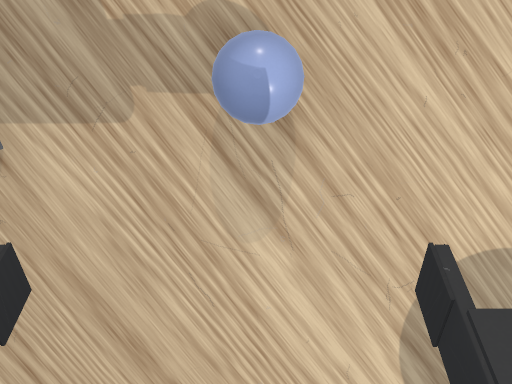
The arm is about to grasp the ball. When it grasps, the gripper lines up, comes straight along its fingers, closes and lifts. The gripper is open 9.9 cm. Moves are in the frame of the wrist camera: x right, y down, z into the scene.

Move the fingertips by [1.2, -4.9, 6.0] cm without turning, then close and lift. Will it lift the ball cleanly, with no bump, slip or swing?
No.

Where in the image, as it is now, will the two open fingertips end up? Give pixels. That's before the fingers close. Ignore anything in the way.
[130, 110] and [397, 109]

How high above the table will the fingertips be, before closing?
3.1 cm

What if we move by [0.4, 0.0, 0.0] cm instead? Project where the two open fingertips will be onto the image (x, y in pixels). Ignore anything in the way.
[39, 266] and [438, 266]

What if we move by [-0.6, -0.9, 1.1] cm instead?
[19, 227] and [383, 227]

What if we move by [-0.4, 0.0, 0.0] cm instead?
[6, 266] and [405, 266]

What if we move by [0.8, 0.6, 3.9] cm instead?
[103, 265] and [405, 265]
